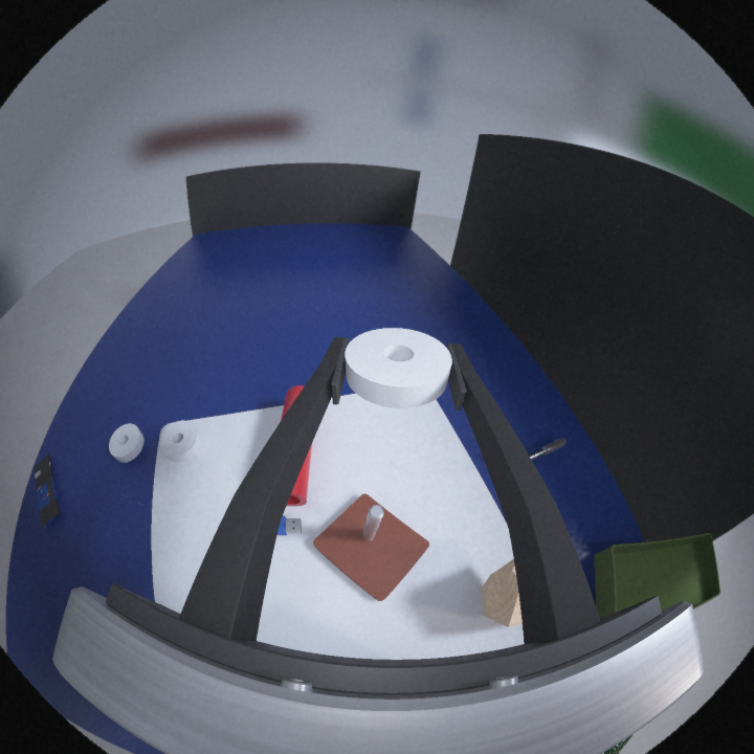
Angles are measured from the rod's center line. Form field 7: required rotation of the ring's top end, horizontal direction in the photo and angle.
Right, 6°

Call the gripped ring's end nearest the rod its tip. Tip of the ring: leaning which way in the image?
Right

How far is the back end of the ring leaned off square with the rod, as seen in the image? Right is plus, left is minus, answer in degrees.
-6°

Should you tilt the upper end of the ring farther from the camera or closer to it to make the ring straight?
closer

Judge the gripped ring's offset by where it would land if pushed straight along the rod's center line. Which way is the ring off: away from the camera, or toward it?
away

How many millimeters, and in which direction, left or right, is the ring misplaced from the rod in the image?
7.2 mm, left

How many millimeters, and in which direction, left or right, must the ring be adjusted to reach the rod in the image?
7.2 mm, right

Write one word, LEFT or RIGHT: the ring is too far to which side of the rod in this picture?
LEFT
